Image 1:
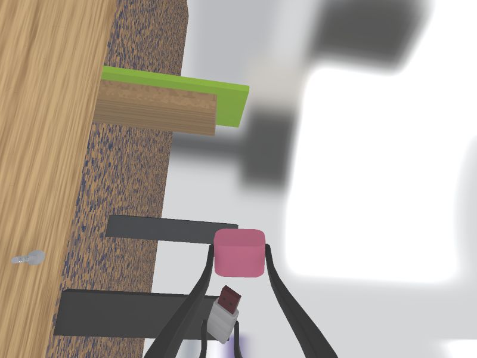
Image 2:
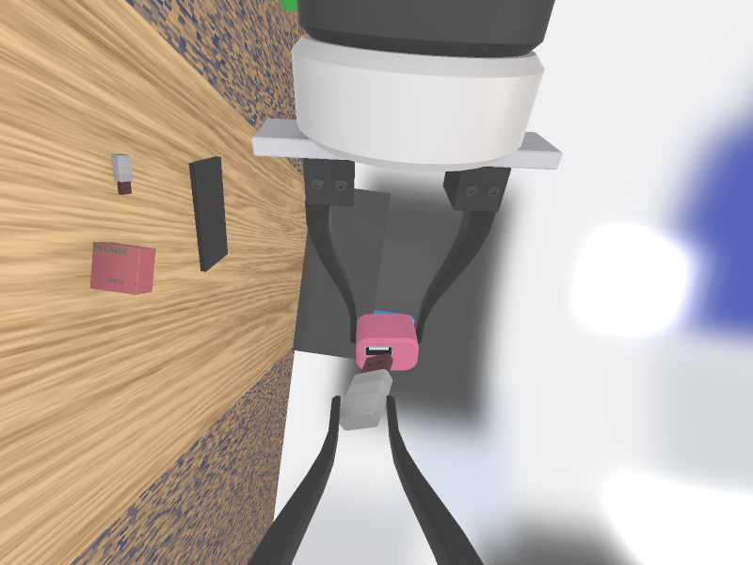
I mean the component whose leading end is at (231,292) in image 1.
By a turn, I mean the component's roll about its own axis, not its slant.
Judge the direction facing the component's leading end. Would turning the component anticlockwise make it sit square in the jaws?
Yes
